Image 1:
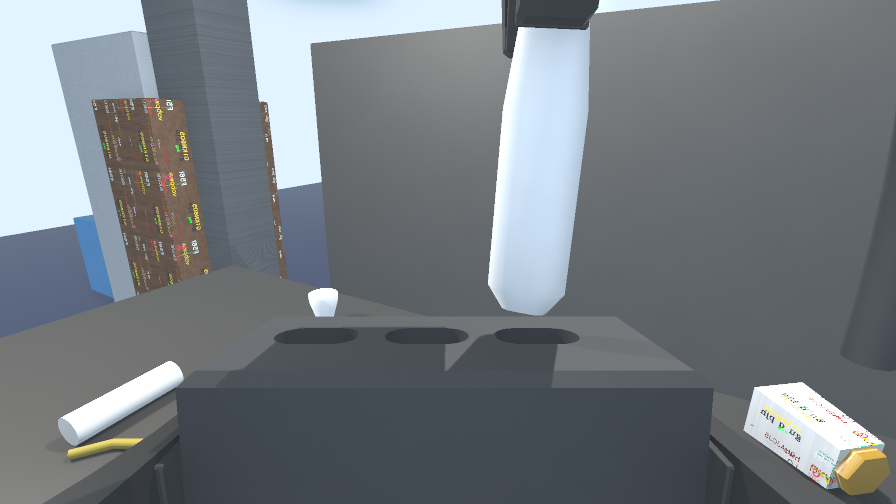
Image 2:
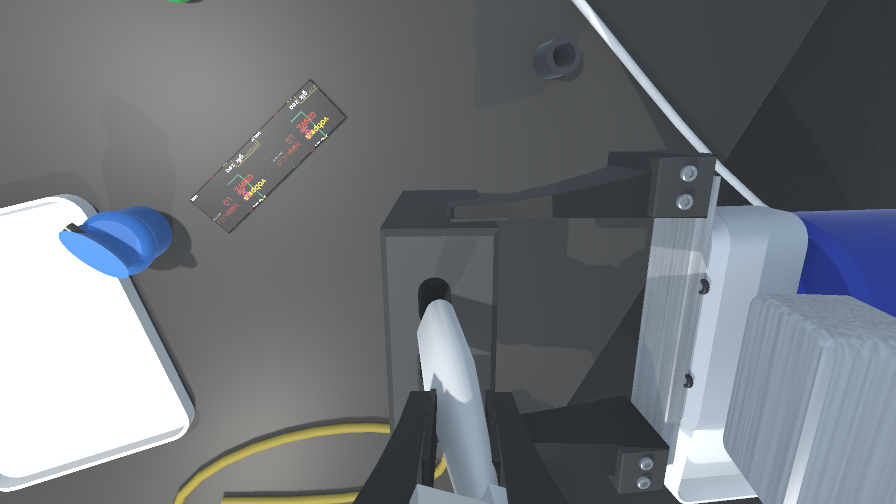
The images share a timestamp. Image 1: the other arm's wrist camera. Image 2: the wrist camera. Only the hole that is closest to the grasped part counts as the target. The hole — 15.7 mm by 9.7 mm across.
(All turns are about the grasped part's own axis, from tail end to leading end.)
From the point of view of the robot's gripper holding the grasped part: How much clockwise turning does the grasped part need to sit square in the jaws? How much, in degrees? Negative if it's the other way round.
-23
